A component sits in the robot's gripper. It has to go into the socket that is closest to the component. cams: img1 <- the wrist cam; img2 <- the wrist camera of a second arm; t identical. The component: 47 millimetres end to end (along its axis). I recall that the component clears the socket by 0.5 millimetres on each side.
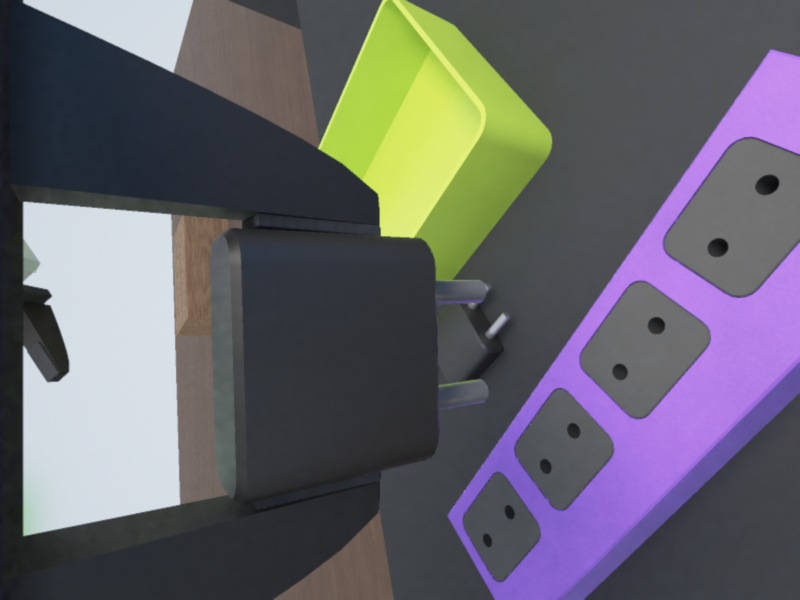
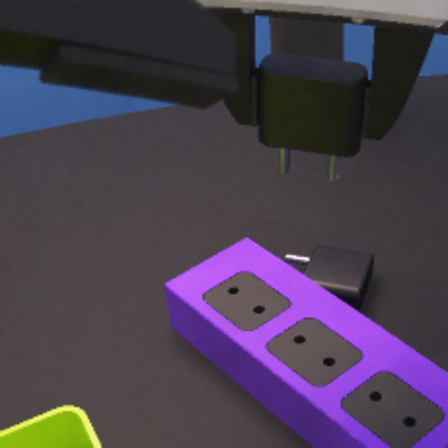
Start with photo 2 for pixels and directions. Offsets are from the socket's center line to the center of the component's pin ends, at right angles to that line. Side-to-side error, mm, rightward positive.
-1 mm

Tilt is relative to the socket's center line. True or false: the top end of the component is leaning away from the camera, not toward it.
False

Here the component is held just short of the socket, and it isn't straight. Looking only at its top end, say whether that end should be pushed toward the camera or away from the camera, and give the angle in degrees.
Away from the camera, 4°

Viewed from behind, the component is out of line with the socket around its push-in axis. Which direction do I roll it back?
Clockwise

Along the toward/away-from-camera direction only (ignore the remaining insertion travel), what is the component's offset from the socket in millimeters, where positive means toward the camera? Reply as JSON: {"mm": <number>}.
{"mm": -14}

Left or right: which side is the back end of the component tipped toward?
Right
